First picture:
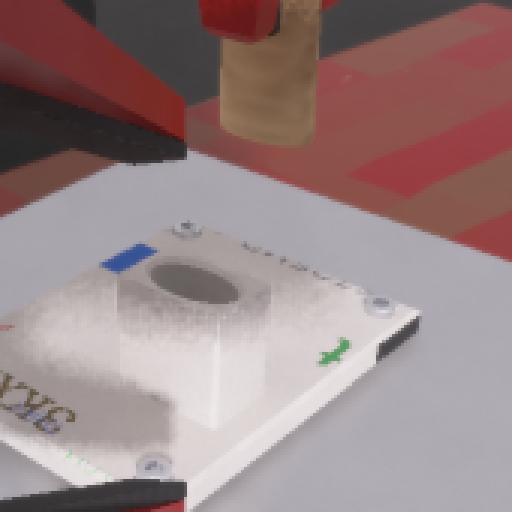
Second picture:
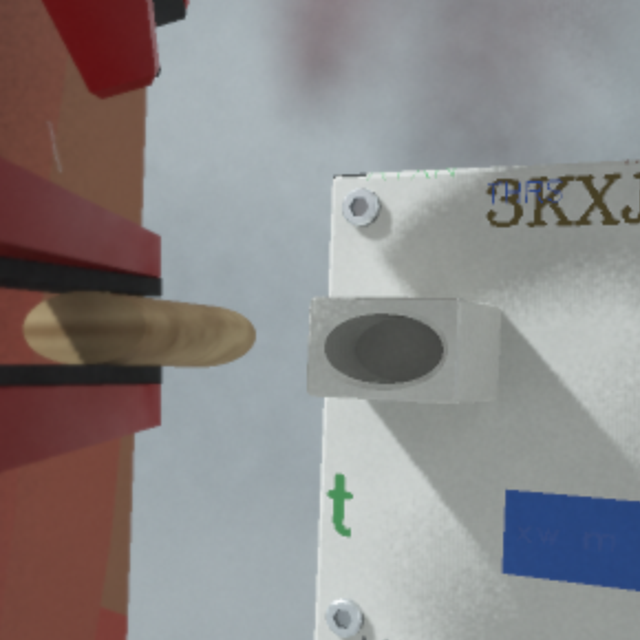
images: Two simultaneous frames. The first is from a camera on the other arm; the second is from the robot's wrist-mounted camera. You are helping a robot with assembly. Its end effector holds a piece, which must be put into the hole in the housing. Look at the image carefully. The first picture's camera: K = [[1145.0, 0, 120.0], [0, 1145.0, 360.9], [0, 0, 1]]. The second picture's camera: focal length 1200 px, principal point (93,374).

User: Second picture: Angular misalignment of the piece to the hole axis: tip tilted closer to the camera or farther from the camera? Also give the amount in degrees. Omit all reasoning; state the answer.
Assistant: 2° farther

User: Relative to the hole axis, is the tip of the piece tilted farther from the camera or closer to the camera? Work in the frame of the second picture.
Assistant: Farther

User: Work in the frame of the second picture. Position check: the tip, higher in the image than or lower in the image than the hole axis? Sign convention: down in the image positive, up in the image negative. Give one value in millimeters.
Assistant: -0.3
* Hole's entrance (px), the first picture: (193,279)
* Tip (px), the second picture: (200,336)
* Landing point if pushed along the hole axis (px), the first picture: (254,308)
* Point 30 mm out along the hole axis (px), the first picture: (199,100)

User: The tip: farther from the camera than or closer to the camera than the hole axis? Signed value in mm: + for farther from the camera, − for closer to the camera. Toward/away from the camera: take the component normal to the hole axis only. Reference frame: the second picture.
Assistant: 12.6

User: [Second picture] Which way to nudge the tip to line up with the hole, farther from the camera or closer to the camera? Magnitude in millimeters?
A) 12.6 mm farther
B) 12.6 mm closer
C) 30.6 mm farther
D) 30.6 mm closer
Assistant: B

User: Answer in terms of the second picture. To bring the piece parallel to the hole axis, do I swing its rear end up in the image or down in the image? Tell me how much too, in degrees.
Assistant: 0°

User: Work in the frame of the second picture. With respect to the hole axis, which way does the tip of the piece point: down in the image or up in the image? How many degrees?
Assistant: 0°
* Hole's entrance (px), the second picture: (380,348)
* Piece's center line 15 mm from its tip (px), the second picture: (141,332)
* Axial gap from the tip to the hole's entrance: 29.0 mm
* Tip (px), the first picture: (266,131)
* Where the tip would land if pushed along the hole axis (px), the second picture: (294,341)
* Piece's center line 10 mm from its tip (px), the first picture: (268,61)
